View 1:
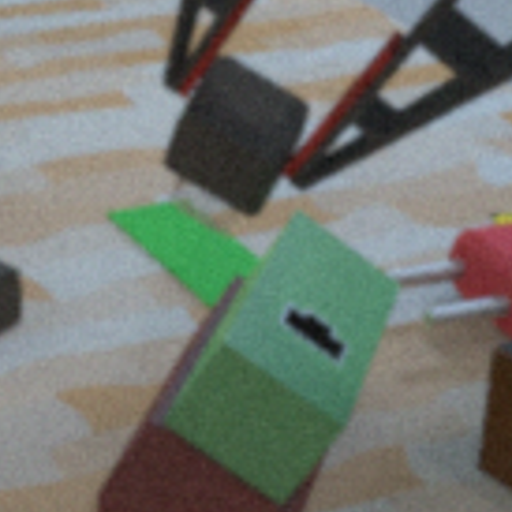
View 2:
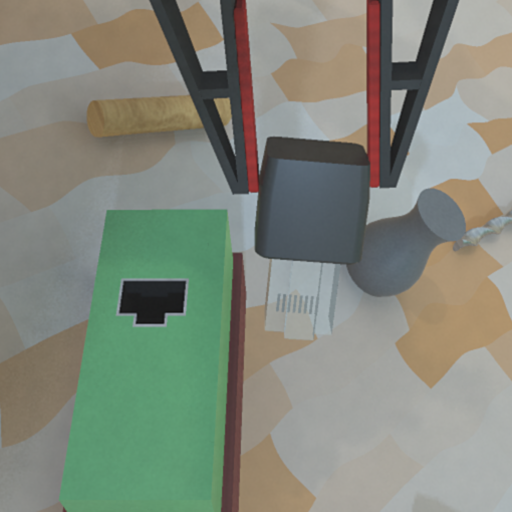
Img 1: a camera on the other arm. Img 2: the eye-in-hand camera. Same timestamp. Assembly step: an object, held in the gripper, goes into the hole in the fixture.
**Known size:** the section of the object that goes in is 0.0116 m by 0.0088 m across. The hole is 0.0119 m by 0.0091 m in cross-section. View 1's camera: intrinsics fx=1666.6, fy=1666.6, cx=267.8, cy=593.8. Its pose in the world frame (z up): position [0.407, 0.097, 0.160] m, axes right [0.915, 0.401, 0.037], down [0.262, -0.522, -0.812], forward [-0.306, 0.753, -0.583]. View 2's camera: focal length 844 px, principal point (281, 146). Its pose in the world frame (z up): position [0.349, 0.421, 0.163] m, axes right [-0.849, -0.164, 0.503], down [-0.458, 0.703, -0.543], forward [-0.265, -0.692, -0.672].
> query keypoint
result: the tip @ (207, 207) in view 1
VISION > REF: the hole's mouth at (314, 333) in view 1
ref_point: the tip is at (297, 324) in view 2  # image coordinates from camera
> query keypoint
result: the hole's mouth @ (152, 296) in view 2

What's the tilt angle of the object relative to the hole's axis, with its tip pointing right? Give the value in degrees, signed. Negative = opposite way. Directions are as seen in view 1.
+4.4

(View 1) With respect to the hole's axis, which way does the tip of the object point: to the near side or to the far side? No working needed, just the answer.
Far side

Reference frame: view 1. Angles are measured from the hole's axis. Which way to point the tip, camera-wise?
Toward the camera.

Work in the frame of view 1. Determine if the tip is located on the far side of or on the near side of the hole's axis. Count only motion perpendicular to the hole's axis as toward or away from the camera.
Far side

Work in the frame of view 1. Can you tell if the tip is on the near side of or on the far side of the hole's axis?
Far side

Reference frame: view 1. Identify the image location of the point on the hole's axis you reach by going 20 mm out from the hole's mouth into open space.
(381, 247)

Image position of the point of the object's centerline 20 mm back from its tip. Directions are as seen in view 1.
(231, 148)

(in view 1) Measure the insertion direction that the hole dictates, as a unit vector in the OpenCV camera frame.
[-0.53, 0.61, 0.58]

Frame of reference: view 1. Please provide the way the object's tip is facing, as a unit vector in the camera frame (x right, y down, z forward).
[-0.23, 0.25, 0.94]

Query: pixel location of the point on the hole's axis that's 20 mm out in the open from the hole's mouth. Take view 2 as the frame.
(137, 237)

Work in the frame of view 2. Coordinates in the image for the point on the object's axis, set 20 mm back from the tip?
(309, 219)

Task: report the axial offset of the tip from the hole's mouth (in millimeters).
3.6

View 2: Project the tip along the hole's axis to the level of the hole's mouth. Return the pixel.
(297, 333)

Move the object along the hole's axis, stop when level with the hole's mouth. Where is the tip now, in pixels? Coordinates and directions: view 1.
(196, 223)

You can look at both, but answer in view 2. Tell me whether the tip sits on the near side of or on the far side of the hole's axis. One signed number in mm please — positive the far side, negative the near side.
-12.1

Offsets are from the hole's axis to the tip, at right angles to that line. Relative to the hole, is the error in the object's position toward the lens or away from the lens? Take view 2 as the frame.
Toward the lens
